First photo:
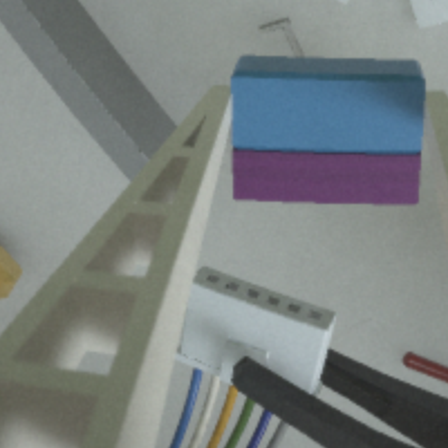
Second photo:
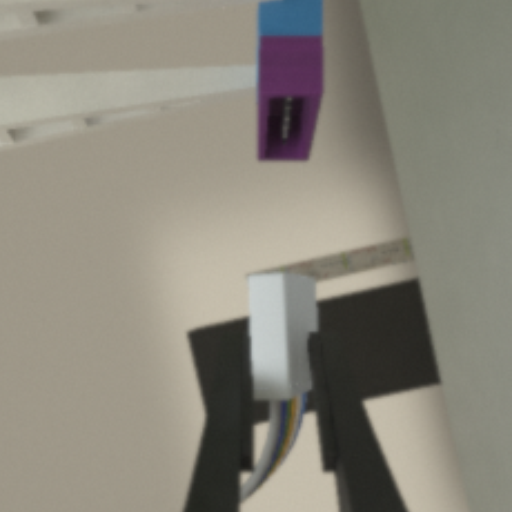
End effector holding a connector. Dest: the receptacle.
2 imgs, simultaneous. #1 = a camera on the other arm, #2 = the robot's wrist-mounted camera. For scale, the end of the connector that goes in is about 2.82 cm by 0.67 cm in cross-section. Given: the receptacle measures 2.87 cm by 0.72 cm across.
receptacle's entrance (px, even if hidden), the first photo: (325, 191)
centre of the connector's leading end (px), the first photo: (263, 297)
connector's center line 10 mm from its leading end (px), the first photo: (255, 334)
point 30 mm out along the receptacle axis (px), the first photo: (322, 323)
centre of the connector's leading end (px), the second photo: (284, 276)
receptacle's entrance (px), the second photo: (286, 130)
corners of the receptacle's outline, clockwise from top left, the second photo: (268, 97), (313, 97), (301, 158), (264, 158)
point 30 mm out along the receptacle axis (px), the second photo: (287, 295)
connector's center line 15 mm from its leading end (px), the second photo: (287, 355)
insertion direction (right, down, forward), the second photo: [0.00, -0.99, 0.12]
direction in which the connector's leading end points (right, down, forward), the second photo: [-0.05, -1.00, -0.04]
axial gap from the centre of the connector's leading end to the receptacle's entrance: 24.1 mm
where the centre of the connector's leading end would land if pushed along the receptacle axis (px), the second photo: (283, 153)
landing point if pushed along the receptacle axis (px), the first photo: (261, 189)

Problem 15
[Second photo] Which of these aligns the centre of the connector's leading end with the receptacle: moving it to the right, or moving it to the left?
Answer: right

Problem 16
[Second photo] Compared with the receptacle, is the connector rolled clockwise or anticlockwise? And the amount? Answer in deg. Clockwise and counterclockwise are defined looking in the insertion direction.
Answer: 16 degrees anticlockwise

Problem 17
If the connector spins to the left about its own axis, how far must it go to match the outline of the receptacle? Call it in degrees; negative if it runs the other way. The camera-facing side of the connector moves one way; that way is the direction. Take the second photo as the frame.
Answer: -16

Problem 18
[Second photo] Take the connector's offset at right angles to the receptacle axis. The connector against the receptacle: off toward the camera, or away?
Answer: away

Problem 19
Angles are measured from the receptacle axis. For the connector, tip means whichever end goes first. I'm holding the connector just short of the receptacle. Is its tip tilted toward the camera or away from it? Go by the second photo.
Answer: Toward the camera.

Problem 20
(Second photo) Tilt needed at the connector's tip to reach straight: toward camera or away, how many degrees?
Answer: Away, 10°

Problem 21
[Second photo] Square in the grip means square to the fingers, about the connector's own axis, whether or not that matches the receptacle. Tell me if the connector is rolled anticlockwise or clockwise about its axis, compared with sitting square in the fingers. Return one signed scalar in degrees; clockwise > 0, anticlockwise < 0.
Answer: -16

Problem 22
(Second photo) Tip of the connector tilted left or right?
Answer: Left

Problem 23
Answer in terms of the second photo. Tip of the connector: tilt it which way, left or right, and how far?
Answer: 2° to the right
